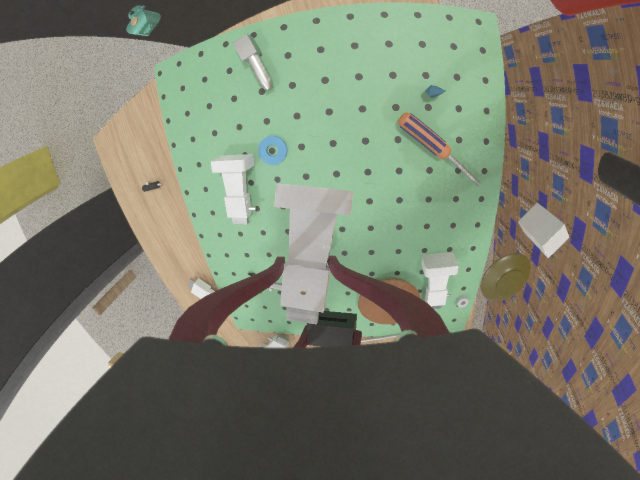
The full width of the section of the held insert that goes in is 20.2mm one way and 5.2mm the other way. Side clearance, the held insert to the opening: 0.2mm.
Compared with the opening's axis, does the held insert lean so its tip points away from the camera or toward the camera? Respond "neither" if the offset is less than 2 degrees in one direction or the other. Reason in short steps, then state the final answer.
If it were straight, the held insert would be seen about 66° from end-on
It's seen about 65° from end-on
Its tail end leans 66 - 65 = 1° toward the camera, so its tip points away from the camera
=> neither

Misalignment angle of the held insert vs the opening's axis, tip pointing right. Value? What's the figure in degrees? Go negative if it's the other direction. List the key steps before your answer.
Tip at [302, 320]
50 mm back along its center line: [310, 243]
If it were straight, that would be at [302, 243]
The difference has a component of 8.3 px right
At about 1.67 px/mm, that's 8.3 / 1.67 = 5.0 mm
Its tail end leans asin(5.0 / 50) = 6° that way, so its tip points left
=> -6

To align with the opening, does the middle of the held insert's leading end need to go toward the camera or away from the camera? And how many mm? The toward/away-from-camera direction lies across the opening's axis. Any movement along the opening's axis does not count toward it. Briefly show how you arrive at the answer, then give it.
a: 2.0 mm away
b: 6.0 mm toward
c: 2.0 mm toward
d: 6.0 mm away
Tip at [302, 320], opening at [331, 319]
Gap along the axis ≈ 1.6 mm
Pushed straight in, it lands at [302, 322]
Its miss has a component of 3.7 px toward the camera
Scale that way ≈ 0.62 px/mm
Offset = 3.7 / 0.62 = 6.0 mm
=> d

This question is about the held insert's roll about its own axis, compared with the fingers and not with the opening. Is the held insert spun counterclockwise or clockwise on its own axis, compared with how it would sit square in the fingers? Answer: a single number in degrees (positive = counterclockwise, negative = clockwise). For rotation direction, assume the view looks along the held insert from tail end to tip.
-10

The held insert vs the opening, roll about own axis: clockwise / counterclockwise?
counterclockwise

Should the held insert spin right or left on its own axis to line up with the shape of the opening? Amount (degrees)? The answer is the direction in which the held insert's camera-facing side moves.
left, 7 degrees

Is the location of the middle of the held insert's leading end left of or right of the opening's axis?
left

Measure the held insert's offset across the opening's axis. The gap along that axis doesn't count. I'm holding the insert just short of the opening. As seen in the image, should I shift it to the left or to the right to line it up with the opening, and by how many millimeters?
To the right, 19.4 mm
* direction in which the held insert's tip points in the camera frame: [-0.12, 0.99, 0.11]
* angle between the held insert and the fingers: 93 degrees
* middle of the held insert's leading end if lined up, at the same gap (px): [331, 317]
